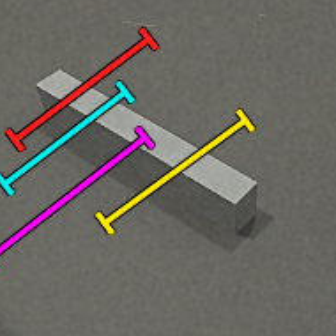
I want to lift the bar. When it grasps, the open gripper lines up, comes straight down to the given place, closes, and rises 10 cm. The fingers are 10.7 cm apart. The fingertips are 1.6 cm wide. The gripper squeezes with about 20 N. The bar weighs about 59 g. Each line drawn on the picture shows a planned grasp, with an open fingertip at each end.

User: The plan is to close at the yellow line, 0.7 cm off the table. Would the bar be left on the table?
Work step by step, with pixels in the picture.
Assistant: Open fingertips: [104, 223] and [245, 120]
Way in: clear.
The fingers overlap it by 1.7 cm from their tips.
Width at the pads: 1.9 cm
Once gripped, the pads press on it head-on.
Weight: about 59 g
Center of mass: [141, 146], 2.4 cm horizontally from the middle of where it's gripped
The pads can hold that.
Answer: No
